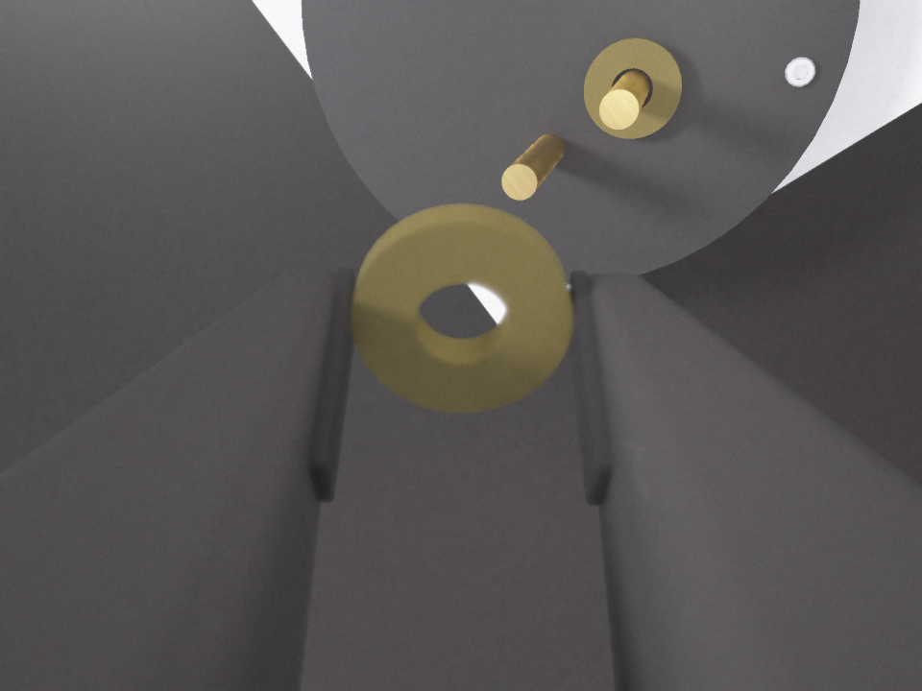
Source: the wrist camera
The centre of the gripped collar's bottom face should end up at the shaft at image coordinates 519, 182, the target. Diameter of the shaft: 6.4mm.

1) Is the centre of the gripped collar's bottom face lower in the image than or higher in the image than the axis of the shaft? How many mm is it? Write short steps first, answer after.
Leading end at (462, 301), shaft at (519, 182)
Gap along the axis ≈ 73.6 mm
Pushed straight on, it lands at (576, 148)
Its miss has a component of 37.2 px up in the image
Scale that way ≈ 5.76 px/mm
Offset = 37.2 / 5.76 = 6.5 mm
So: Higher, 6.5 mm
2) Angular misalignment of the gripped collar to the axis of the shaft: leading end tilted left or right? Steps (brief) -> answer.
Leading end at (462, 301)
10 mm back along its center line: (461, 364)
If it were straight, that would be at (428, 346)
The difference has a component of 31.8 px right
At about 12.29 px/mm, that's 31.8 / 12.29 = 2.6 mm
Its rear end leans asin(2.6 / 10) = 15° that way, so its leading end points left
So: Left
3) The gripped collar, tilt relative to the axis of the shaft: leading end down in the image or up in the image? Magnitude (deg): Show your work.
Leading end at (462, 301)
10 mm back along its center line: (461, 364)
If it were straight, that would be at (428, 346)
The difference has a component of 16.3 px down in the image
At about 11.48 px/mm, that's 16.3 / 11.48 = 1.4 mm
Its rear end leans asin(1.4 / 10) = 8° that way, so its leading end points up in the image
So: Up, 8°
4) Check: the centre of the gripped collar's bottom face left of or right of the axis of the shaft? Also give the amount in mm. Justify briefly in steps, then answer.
Leading end at (462, 301), shaft at (519, 182)
Gap along the axis ≈ 73.6 mm
Pushed straight on, it lands at (576, 148)
Its miss has a component of 55.9 px right
Scale that way ≈ 5.69 px/mm
Offset = 55.9 / 5.69 = 9.8 mm
So: Right, 9.8 mm
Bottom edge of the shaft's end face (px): (518, 200)
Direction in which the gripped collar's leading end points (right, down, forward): [0.01, -0.54, 0.84]
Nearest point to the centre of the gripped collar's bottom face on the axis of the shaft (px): (363, 353)
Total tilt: 17°
